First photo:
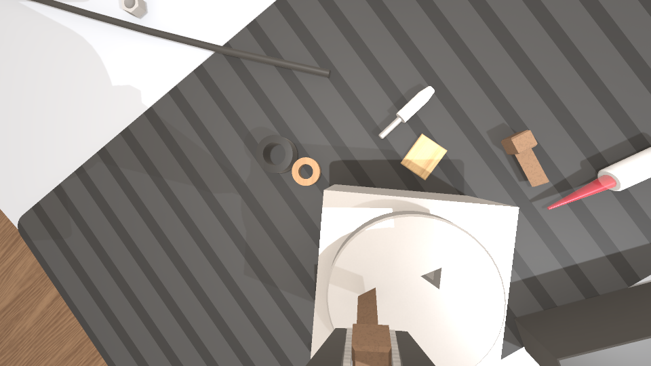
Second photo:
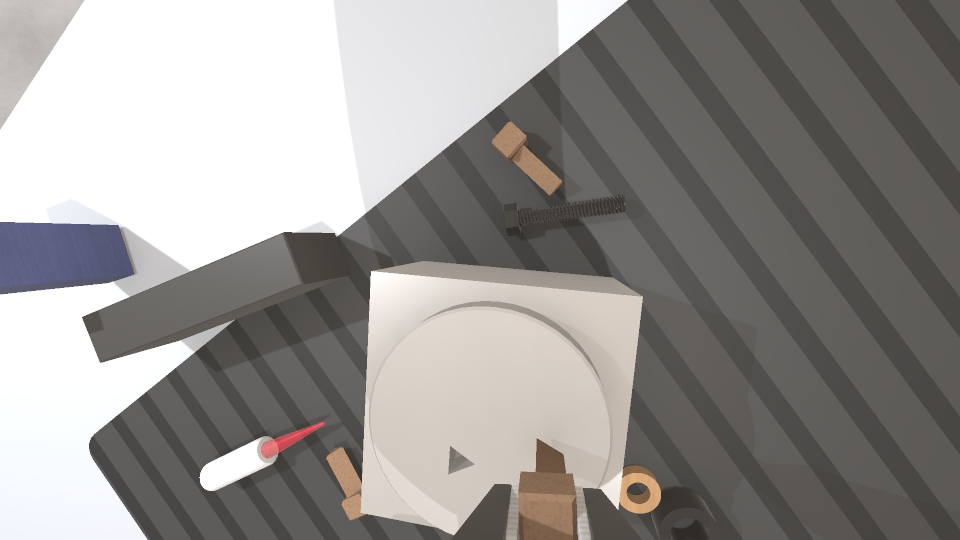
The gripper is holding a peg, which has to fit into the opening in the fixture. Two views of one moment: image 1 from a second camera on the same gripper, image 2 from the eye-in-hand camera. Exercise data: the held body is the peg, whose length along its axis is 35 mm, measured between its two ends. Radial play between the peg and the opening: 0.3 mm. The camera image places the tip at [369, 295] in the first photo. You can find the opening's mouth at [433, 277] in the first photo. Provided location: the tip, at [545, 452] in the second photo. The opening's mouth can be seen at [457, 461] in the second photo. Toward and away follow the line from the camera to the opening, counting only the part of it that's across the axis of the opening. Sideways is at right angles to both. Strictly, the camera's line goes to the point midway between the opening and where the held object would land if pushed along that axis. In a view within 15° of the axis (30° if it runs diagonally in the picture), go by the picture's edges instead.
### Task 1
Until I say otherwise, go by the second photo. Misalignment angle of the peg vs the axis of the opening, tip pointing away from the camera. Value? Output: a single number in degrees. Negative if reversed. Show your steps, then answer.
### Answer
If it were straight, the peg would be seen about 31° from end-on
It's seen about 23° from end-on
Its back end leans 31 - 23 = 8° nearer to the camera, so its tip points further from the camera
=> 8
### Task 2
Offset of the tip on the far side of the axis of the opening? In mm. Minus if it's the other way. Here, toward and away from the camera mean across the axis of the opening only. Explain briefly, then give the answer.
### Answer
The second photo: tip at [545, 452], opening at [457, 461]
The first photo: tip at [369, 295], opening at [433, 277]
Let g be the gap along the axis, d the offset away from the second photo's camera, and s the offset to the right in the second photo
s ≈ 25.4 mm
In the second photo it looks -12.0 mm out along the axis: 0.57 g + 0.81 d - 0.14 s = -12.0
In the first photo it looks -6.8 mm out along the axis: 0.44 g - 0.61 d - 0.65 s = -6.8
Solving: g = 3.9 mm, d = -13.1 mm
=> -13.1
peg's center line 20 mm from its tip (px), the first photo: [370, 329]
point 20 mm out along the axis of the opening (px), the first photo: [449, 300]
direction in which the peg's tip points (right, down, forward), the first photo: [0.13, -0.18, 0.98]
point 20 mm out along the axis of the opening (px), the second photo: [439, 505]
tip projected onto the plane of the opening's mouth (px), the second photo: [545, 445]
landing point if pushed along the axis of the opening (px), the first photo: [369, 291]
